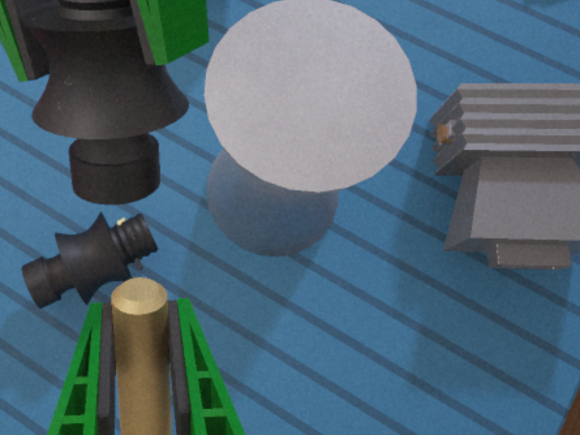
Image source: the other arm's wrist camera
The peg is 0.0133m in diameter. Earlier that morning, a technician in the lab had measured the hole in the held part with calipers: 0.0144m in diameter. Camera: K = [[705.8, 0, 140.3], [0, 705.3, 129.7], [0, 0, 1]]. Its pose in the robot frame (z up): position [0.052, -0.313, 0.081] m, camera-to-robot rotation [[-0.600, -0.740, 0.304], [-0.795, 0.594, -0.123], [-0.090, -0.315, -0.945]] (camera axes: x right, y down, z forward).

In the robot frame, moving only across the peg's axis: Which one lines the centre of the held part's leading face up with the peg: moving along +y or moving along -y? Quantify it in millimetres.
+y, 0.3 mm

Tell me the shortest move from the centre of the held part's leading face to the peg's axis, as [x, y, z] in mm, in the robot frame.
[-9.1, 0.3, 8.0]

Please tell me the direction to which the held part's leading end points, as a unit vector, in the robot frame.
[-0.59, 0.45, -0.67]

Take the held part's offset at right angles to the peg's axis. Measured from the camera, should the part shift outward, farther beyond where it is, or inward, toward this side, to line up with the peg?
Inward

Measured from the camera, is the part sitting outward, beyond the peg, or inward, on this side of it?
Outward
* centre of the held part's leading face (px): [116, 183]
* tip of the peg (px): [139, 289]
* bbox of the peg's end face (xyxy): [119, 277, 158, 301]
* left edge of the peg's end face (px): [119, 290]
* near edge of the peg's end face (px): [139, 301]
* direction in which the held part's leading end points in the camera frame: [0.06, 0.92, 0.40]
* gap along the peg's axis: 22.2 mm
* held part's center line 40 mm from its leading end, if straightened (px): [106, 18]
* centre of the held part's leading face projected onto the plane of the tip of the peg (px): [121, 262]
